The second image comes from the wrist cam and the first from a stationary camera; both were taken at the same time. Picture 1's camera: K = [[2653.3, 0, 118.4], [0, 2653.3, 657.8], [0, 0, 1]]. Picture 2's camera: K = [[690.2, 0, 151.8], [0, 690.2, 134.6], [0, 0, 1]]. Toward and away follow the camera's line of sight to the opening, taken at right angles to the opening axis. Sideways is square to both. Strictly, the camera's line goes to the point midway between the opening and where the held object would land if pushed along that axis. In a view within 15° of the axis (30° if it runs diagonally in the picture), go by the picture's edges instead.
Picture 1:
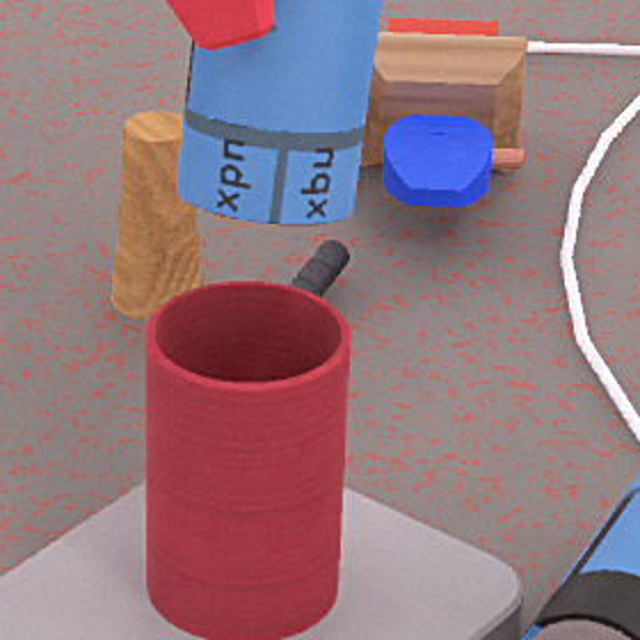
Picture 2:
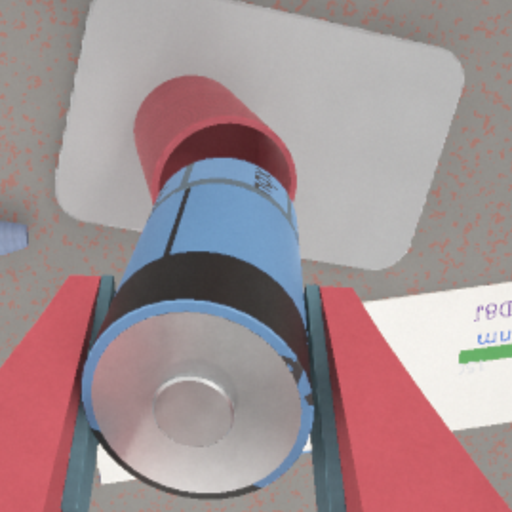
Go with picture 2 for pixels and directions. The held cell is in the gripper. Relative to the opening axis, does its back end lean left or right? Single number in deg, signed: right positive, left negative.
-14
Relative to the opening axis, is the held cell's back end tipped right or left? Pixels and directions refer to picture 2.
left
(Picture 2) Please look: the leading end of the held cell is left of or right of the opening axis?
left
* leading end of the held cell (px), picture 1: (263,201)
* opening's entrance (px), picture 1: (247,332)
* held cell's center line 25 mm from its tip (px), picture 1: (285,29)
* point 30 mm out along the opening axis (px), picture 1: (251,150)
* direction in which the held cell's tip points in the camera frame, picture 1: [-0.10, 0.91, 0.41]
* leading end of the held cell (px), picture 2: (223,225)
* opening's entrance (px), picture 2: (225,188)
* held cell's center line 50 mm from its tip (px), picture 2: (193,406)
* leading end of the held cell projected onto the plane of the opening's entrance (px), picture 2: (204,189)
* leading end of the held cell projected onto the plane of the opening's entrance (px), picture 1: (260,318)
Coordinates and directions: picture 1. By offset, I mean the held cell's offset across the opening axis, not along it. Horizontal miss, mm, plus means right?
1.9 mm
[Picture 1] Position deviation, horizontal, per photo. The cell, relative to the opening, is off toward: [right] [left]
Right
